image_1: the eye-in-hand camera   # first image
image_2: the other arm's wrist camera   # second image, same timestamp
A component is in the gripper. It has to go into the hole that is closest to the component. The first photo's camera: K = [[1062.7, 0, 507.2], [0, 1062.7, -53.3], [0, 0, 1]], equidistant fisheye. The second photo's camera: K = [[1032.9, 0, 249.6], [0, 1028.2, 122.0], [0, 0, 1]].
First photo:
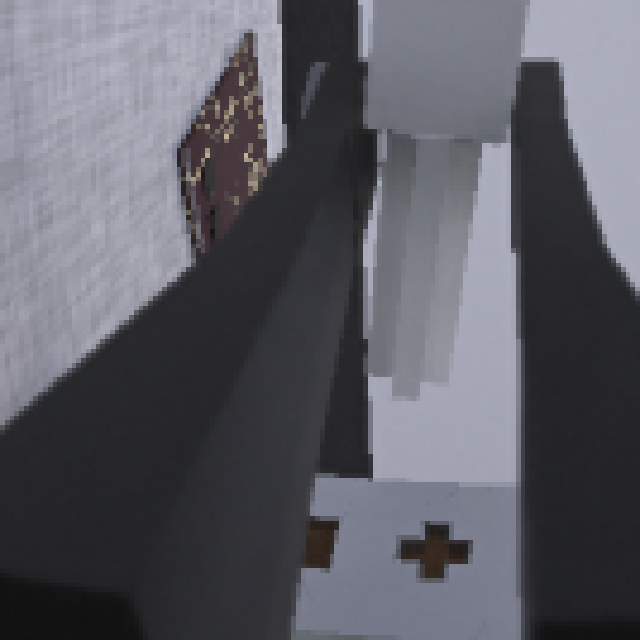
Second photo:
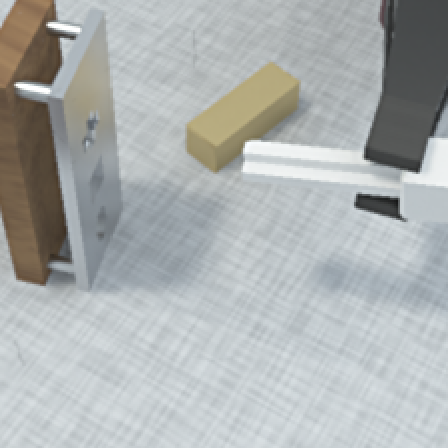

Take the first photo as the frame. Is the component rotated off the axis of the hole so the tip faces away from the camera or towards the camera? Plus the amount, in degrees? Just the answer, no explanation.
2° away
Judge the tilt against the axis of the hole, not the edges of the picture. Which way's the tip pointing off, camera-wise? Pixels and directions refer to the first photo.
Away from the camera.
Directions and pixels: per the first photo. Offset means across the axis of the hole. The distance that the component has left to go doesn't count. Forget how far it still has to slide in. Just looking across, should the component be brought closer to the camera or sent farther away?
farther away
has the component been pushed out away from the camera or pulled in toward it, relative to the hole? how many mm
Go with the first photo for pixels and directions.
pulled in toward the camera, 2 mm
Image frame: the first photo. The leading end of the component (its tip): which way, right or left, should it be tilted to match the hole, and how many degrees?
Right, 8°
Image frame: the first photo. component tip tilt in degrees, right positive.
-8
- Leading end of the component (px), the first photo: (407, 370)
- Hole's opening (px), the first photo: (434, 550)
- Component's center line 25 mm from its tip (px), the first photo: (422, 242)
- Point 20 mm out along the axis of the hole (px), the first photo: (428, 482)
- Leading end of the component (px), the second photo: (247, 160)
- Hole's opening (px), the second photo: (91, 130)
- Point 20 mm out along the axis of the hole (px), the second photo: (154, 143)
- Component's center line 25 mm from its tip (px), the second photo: (328, 168)
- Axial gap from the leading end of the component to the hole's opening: 48 mm
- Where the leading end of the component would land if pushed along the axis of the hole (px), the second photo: (93, 129)
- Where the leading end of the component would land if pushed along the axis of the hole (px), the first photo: (424, 558)
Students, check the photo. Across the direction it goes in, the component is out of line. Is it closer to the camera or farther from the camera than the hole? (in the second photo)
Farther
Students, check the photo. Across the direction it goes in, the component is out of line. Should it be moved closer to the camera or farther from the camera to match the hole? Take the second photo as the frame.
Closer
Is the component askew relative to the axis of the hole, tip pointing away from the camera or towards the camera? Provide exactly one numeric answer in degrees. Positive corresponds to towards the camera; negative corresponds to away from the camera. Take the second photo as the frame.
-6
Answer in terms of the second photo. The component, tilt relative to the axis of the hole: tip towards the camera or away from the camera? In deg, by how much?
6° away
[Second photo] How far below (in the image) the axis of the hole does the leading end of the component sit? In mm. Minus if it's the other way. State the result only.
0
